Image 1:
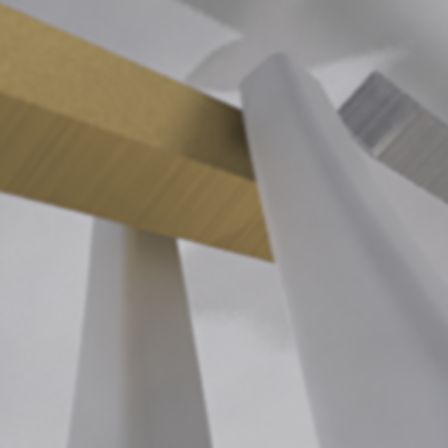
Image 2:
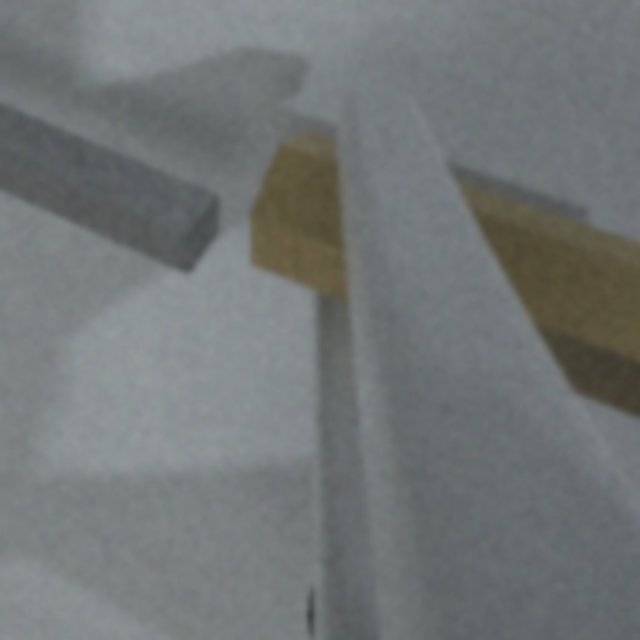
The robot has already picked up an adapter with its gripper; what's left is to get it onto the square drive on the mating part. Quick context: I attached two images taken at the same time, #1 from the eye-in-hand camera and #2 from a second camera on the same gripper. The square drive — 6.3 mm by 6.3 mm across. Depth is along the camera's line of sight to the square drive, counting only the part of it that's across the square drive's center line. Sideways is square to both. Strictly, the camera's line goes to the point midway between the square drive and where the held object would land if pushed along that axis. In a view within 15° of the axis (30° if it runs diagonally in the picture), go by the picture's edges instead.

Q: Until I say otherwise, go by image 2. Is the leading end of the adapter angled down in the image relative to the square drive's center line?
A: yes

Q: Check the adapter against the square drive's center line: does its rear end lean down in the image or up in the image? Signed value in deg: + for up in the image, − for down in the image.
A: 2

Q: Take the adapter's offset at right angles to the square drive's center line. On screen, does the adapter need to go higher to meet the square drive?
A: No

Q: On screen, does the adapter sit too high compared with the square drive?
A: Yes

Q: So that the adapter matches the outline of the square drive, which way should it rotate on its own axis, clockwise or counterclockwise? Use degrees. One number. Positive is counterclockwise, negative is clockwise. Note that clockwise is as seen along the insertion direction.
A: -2

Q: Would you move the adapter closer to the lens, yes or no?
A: No

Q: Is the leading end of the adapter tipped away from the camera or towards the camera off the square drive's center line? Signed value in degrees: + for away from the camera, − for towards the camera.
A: 3

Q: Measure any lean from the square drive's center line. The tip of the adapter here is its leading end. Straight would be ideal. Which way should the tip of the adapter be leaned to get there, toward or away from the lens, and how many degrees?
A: Toward the lens, 3°
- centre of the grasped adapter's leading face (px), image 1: [260, 193]
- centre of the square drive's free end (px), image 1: [371, 112]
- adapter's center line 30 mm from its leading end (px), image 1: [34, 116]
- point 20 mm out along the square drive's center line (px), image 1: [269, 41]
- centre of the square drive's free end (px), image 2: [206, 236]
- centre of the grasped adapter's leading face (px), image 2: [277, 195]
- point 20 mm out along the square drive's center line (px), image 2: [394, 318]
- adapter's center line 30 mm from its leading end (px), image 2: [620, 321]
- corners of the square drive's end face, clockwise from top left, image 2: [220, 200], [218, 235], [192, 271], [193, 236]
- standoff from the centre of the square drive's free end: 7.6 mm
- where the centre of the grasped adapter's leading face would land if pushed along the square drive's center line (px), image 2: [202, 164]
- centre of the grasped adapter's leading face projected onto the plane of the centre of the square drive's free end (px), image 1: [299, 212]
